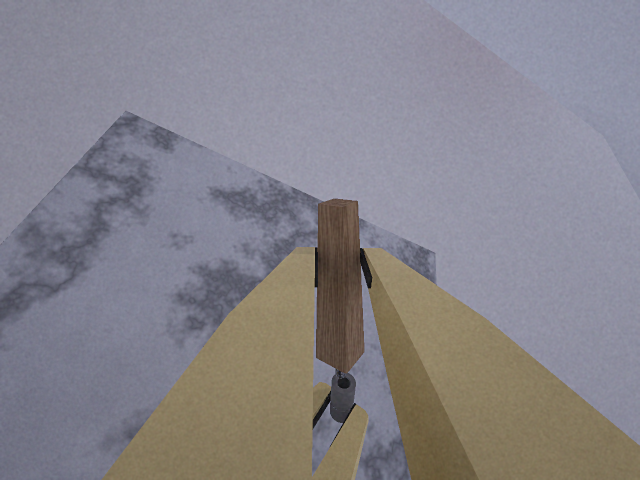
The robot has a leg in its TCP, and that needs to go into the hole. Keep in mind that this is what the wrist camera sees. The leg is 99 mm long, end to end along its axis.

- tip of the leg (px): [340, 374]
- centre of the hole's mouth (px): [343, 382]
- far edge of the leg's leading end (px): [341, 370]
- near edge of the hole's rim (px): [343, 388]
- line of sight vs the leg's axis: 44.1°
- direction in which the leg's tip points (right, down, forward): [0.04, 0.94, 0.35]
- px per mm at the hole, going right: 1.8
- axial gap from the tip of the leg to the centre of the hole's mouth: 5.5 mm
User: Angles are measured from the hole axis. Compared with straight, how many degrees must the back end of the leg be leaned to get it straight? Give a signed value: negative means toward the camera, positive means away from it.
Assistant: -5.9°
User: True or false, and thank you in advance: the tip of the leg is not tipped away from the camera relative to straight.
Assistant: True
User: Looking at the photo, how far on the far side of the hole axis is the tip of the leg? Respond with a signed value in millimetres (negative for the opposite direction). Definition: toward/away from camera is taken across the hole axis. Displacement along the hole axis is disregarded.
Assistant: 0.5
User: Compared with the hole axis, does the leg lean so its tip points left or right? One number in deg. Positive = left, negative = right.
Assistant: -4.3
